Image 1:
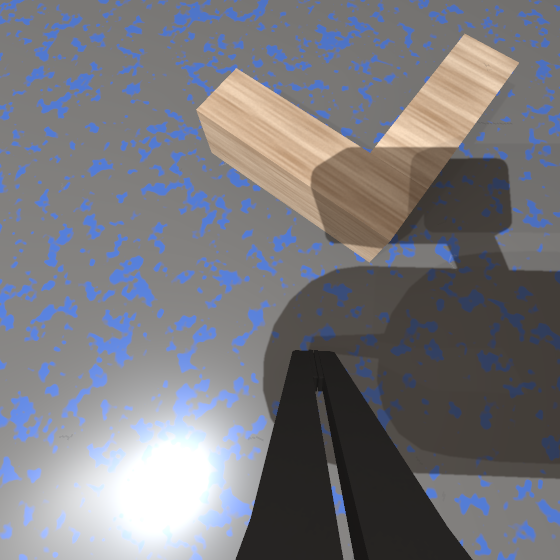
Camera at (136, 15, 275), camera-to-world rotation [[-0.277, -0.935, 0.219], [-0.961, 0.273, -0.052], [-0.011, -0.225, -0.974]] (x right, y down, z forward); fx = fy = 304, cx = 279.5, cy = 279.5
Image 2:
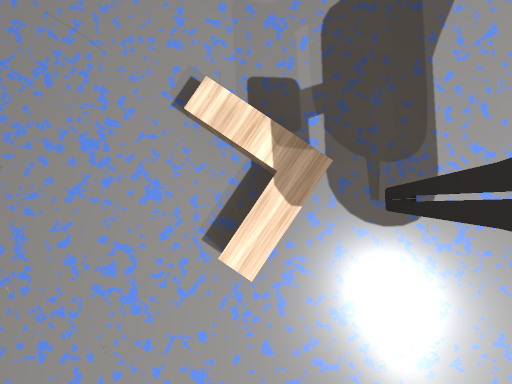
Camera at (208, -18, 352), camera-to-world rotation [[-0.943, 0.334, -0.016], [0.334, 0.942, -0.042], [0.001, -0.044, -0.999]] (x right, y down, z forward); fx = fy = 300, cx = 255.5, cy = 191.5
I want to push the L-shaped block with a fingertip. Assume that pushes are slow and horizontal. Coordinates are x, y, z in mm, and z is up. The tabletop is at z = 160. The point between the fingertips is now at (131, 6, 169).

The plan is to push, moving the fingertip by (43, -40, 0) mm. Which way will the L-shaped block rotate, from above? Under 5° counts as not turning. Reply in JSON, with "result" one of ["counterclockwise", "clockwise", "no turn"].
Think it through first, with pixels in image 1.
The push goes from (312, 355) to (380, 212).
In image 1, it goes mostly up.
The center of mass is at (361, 151). Projected to the push's height, it's at (359, 156).
The push's line passes right of the center of mass.
Pushing up, right of the center of mass, turns it counterclockwise.
Answer: {"result": "counterclockwise"}
